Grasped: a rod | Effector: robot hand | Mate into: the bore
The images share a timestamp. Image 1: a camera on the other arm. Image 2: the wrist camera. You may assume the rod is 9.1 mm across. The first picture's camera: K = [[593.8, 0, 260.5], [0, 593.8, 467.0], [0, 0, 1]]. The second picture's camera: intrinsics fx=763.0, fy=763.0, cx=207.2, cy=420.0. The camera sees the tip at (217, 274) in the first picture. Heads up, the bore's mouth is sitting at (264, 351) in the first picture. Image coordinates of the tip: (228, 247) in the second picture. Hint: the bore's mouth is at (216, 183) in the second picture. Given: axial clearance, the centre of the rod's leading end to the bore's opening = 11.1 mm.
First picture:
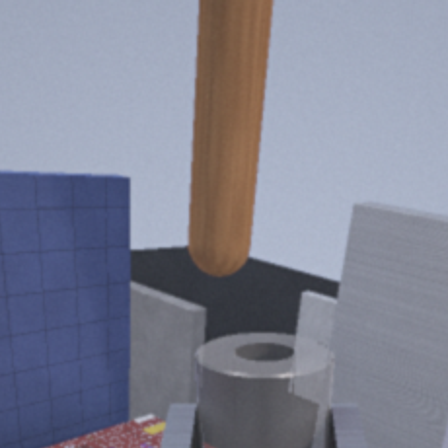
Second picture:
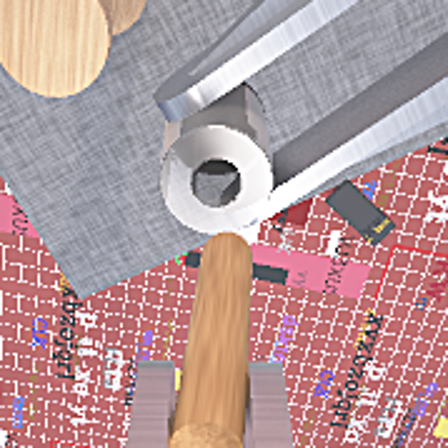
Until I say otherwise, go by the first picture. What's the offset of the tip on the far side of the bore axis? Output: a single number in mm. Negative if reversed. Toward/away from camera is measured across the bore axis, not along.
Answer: 1.9
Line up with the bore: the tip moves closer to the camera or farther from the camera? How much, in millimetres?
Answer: 1.9 mm closer
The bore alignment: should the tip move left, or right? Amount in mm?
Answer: 7.1 mm right
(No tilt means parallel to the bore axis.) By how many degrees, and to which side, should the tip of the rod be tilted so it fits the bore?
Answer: 6° to the right
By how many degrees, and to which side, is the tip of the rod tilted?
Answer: 6° to the left
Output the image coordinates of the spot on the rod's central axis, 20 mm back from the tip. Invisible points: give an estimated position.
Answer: (228, 118)
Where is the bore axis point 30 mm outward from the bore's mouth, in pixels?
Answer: (267, 126)
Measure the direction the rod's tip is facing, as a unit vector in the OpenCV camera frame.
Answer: [-0.11, 0.88, 0.46]
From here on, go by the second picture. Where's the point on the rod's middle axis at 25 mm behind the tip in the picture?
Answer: (220, 315)
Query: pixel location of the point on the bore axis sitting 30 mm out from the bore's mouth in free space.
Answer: (216, 266)
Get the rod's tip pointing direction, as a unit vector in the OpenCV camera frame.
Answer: [0.07, -0.60, 0.79]
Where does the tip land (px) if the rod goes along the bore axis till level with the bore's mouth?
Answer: (227, 218)
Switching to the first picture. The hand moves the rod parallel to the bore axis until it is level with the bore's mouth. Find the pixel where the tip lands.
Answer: (218, 348)
